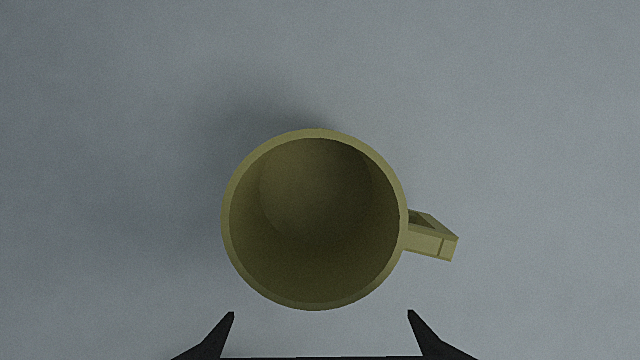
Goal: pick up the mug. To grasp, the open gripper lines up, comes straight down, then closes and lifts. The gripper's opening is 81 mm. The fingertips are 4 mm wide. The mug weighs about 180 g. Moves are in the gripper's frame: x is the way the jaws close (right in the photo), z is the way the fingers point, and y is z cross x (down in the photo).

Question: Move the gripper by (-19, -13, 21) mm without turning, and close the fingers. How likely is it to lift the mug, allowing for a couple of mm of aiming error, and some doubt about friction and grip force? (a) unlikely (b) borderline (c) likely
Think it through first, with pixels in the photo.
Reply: Open fingertips: (206, 270) and (361, 268)
Their height above the table: 40 mm
Way in: a finger hits the mug at (372, 290).
Answer: a

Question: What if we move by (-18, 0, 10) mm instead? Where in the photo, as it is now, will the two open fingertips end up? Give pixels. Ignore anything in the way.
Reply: (203, 303) and (366, 302)

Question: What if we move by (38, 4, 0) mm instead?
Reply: (315, 321) and (487, 319)

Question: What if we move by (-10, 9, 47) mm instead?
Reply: (237, 285) and (370, 284)

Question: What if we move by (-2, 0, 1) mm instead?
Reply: (230, 313) and (402, 311)
